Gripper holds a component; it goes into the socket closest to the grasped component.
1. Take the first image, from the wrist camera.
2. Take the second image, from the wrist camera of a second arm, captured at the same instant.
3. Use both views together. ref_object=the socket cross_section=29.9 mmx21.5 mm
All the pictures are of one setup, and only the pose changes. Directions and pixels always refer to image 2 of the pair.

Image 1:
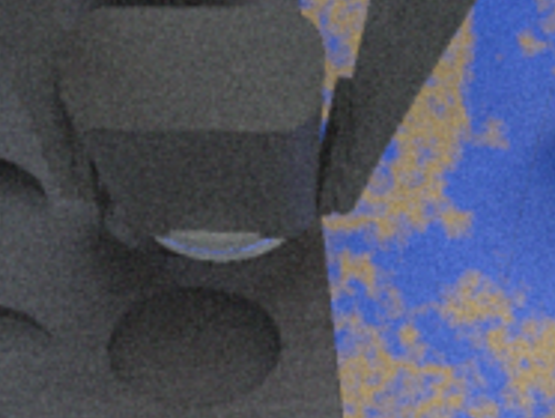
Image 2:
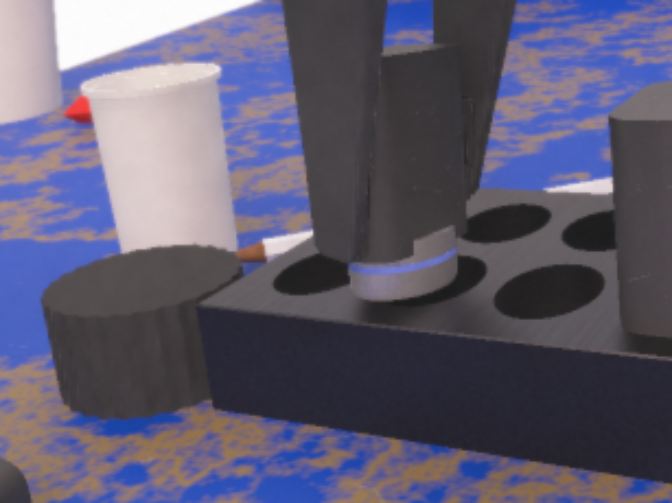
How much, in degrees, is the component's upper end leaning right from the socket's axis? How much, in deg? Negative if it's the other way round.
3
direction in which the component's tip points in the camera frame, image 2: [0.04, 0.98, 0.18]

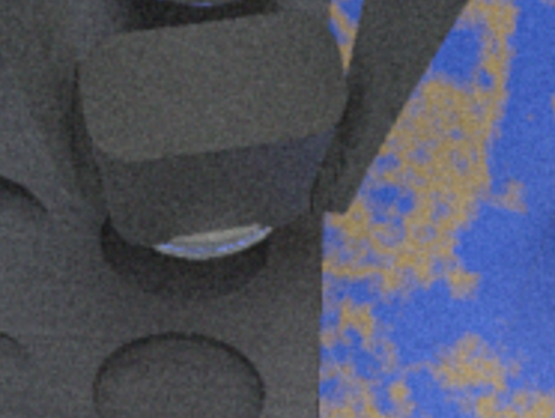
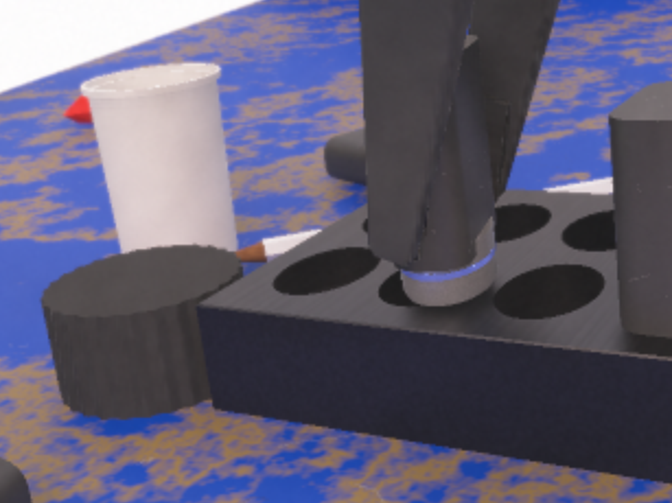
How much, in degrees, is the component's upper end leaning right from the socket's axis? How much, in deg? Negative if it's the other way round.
-1
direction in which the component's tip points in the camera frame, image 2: [0.09, 0.96, 0.28]

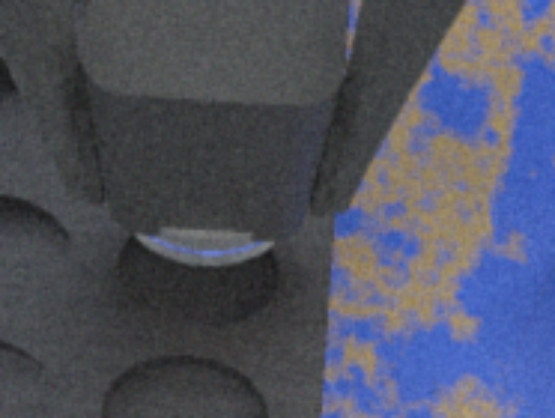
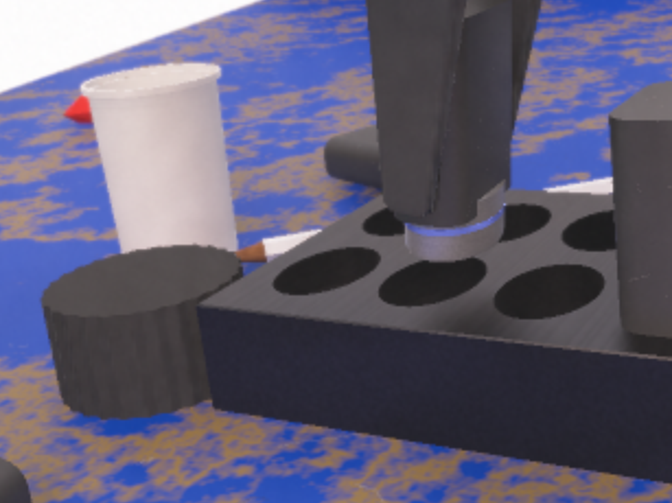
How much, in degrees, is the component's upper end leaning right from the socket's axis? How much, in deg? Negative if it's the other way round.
5
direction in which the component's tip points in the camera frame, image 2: [0.00, 0.95, 0.31]
